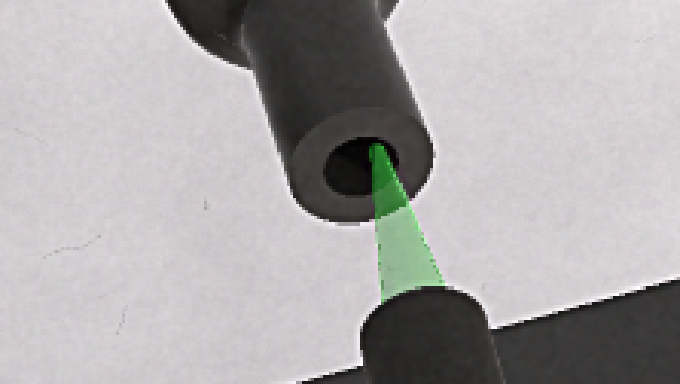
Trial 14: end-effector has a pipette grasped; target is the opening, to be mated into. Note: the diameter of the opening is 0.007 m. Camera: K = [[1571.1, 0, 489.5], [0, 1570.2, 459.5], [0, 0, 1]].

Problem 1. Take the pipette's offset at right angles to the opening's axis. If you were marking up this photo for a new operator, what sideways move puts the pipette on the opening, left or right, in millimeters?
Left, 1.9 mm
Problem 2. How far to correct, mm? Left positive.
1.9 mm
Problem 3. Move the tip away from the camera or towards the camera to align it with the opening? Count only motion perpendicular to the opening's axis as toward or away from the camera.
Away
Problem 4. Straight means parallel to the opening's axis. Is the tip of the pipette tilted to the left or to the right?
The tip is tilted to the right.
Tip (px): (377,149)
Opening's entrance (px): (361,167)
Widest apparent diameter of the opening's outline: 77 px
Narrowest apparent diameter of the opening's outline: 58 px
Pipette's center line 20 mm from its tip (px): (418,313)
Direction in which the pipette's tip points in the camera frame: [-0.21, -0.77, 0.60]
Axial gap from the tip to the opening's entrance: 3.4 mm
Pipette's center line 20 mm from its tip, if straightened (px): (437,310)
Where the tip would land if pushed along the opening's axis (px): (368,125)
